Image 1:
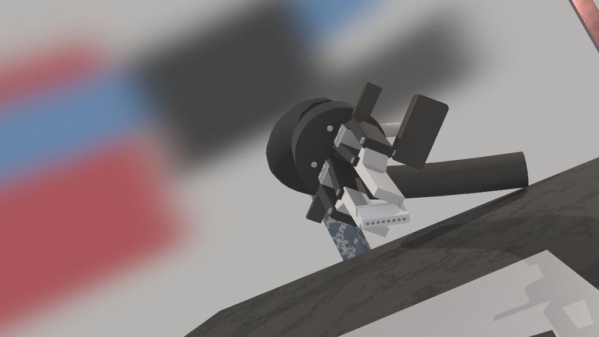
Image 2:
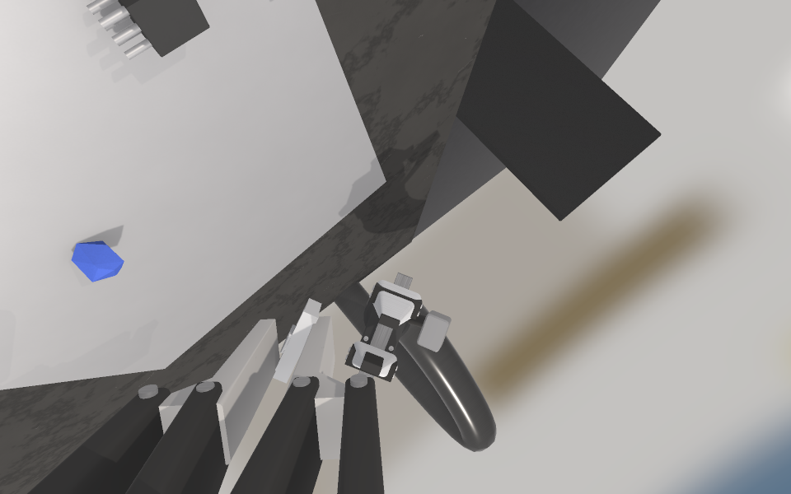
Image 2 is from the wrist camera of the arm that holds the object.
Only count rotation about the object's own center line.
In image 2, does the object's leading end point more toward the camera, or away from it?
Away
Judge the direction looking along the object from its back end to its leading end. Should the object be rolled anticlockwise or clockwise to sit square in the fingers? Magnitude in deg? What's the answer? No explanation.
Anticlockwise, 29°
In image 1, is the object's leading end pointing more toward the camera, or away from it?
Toward
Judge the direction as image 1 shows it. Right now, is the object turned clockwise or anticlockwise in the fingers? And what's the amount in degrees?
Anticlockwise, 29°
